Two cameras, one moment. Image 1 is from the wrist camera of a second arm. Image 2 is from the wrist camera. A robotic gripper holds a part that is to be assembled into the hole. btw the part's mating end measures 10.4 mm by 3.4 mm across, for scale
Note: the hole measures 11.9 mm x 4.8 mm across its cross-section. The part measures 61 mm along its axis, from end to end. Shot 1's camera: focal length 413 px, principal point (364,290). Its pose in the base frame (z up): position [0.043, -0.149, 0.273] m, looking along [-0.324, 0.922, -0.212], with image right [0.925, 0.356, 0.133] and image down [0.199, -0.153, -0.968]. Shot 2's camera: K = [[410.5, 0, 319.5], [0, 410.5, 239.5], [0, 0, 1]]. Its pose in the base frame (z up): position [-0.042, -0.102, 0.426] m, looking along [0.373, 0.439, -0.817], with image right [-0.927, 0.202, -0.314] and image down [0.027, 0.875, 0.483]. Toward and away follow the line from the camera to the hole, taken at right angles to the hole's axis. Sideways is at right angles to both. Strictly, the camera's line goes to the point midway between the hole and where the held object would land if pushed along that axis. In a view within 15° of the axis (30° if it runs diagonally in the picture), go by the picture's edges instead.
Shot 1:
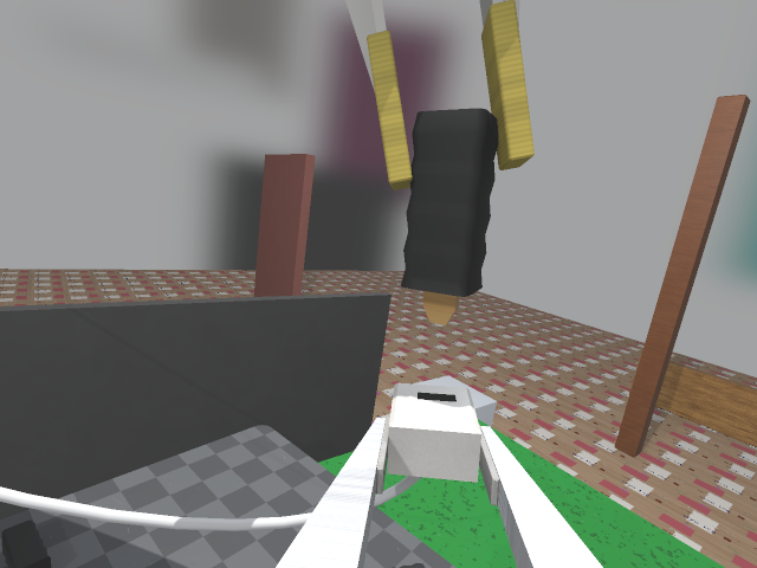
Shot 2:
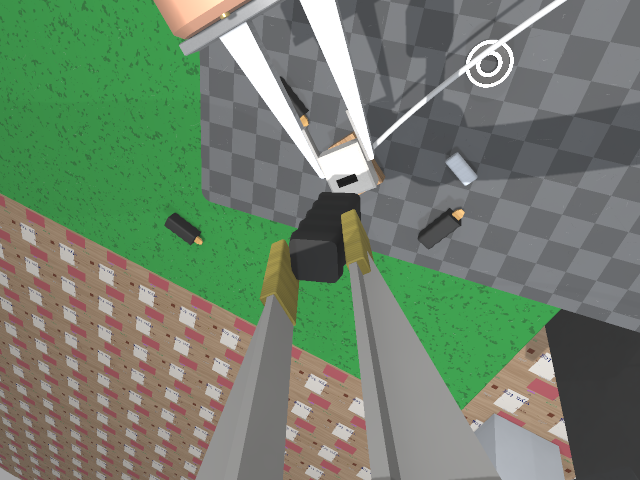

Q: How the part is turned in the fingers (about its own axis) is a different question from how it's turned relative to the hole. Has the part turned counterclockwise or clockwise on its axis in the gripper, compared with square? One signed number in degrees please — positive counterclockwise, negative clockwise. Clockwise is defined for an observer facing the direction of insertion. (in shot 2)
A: -22.5
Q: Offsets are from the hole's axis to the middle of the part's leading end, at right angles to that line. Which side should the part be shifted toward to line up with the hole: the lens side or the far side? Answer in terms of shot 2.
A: the lens side
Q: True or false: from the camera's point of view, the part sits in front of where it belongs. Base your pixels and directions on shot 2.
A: False
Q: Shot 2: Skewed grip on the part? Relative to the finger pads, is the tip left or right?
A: Right
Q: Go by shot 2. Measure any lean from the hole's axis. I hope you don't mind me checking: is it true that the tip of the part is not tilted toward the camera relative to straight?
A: No
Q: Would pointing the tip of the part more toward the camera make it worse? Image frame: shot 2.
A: Yes
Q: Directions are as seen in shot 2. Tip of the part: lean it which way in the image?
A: Left
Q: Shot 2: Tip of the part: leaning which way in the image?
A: Right
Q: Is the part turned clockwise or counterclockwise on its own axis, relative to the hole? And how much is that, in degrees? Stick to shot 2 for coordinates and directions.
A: Clockwise, 21.9°
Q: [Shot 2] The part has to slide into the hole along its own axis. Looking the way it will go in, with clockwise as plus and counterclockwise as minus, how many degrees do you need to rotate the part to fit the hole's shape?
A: -21.9°
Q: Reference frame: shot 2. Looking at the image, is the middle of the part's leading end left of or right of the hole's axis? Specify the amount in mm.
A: Right, 4 mm
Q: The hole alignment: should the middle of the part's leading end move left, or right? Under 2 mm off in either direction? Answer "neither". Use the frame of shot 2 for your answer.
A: Left
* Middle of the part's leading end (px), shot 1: (438,323)
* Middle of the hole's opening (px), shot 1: (436,397)
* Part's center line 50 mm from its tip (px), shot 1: (454,156)
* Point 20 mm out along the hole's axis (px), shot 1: (440,336)
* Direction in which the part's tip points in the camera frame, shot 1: [-0.05, 0.98, 0.21]
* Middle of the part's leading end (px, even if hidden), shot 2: (344,203)
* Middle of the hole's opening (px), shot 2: (347,180)
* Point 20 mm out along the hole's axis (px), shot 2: (341,193)
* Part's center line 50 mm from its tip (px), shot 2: (320,248)
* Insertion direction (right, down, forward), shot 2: [0.21, -0.45, 0.87]
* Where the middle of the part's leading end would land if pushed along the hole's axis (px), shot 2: (350,188)
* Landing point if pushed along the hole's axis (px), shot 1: (435,390)
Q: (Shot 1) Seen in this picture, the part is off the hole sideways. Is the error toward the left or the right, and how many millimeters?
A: Toward the left, 1 mm
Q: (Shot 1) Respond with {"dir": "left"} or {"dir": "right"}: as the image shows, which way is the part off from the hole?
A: {"dir": "left"}
